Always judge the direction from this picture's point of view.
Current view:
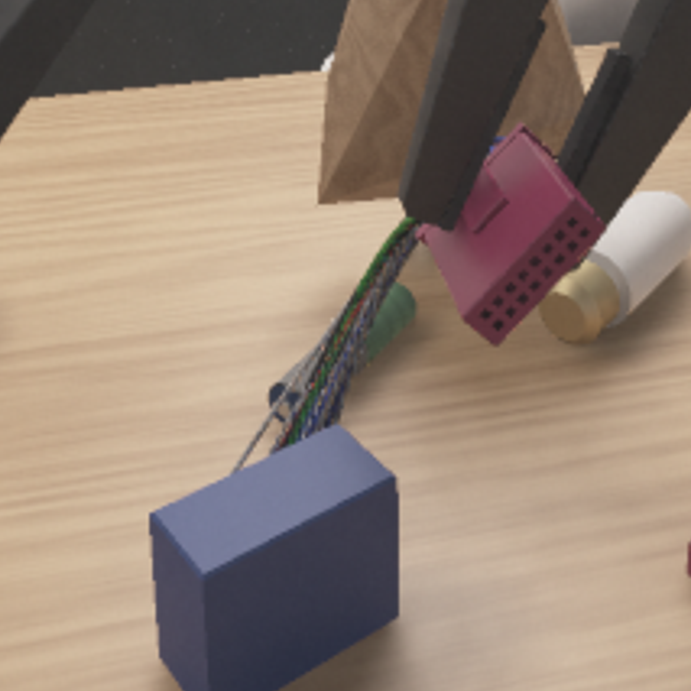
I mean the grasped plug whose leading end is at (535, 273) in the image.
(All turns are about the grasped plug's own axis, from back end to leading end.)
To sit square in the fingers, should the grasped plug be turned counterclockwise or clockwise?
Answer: Counterclockwise
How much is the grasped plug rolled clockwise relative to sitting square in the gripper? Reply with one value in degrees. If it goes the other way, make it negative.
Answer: +20
